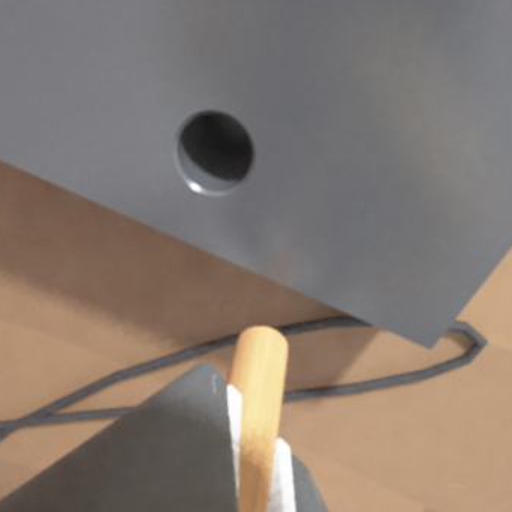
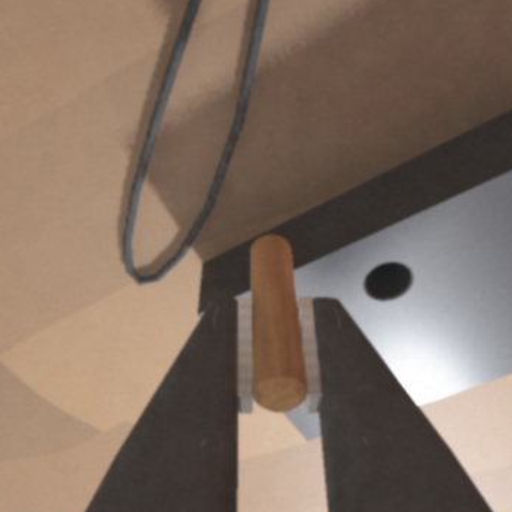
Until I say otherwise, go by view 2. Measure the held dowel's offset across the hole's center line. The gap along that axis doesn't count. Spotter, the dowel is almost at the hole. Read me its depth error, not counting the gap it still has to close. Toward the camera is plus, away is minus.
+17.2 mm
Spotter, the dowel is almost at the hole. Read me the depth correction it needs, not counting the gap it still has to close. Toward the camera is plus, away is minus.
-17.2 mm
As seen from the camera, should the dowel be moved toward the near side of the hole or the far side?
far
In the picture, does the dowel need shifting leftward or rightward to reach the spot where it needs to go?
It needs shifting rightward.
